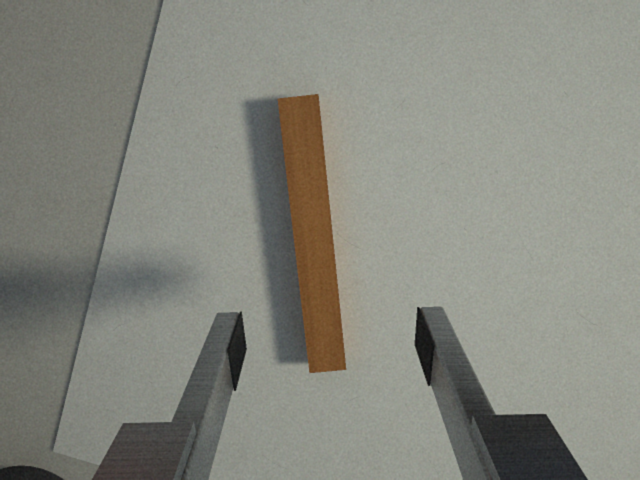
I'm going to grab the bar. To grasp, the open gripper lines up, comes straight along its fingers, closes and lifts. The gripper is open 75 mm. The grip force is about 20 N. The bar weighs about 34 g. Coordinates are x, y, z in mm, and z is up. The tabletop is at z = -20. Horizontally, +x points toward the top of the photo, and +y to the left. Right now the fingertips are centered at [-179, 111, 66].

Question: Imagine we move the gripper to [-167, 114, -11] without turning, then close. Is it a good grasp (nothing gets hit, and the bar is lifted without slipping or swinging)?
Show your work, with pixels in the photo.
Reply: Open fingertips: [264, 265] and [384, 261]
Their height above the table: 9 mm
Way in: clear.
The fingers overlap it by 8 mm from their tips.
Width at the pads: 25 mm
Once gripped, the pads press on it head-on.
Weight: about 34 g
Center of mass: [314, 239]
The pads can hold that.
Answer: Yes.
